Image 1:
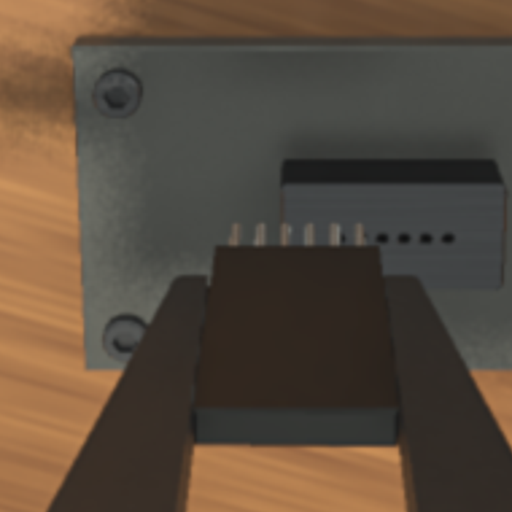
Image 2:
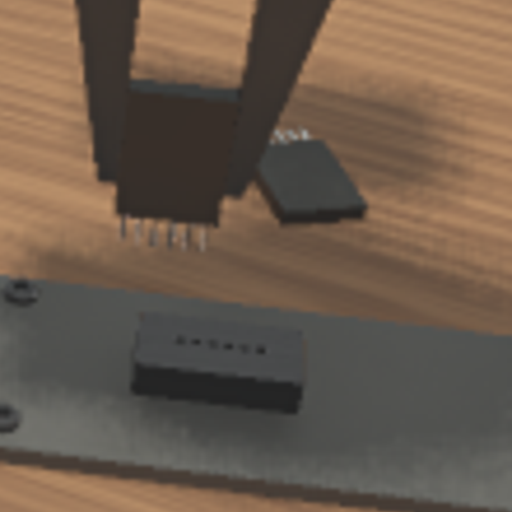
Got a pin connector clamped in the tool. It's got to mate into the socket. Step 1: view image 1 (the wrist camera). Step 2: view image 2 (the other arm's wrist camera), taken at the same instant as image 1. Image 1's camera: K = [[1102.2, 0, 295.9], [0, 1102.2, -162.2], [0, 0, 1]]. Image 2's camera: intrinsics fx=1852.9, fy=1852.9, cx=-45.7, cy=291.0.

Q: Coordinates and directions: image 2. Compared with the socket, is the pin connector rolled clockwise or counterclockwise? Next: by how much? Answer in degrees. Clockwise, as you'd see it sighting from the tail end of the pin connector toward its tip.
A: 0°

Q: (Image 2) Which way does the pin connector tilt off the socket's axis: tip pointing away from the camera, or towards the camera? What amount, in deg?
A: 1° away

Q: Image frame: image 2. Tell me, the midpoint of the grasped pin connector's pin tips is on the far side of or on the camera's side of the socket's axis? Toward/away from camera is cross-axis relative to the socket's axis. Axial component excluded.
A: Far side

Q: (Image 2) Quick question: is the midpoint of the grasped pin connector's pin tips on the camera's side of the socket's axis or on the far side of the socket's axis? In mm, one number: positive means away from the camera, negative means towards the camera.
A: 7
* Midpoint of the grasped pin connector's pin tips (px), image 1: (297, 227)
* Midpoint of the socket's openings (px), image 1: (393, 239)
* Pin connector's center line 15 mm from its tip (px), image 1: (296, 319)
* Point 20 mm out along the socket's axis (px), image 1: (410, 351)
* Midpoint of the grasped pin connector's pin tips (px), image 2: (161, 245)
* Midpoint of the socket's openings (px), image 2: (220, 344)
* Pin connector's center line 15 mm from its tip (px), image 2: (173, 165)
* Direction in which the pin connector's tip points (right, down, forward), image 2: [-0.05, 0.79, 0.61]
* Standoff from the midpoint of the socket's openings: 12 mm
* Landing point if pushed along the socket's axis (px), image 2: (152, 304)
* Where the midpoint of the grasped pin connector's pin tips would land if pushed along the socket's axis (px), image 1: (297, 172)

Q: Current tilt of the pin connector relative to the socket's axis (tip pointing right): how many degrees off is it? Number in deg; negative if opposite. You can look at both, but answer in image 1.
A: 1

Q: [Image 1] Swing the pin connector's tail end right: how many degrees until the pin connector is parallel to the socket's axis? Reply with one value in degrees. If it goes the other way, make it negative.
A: 1
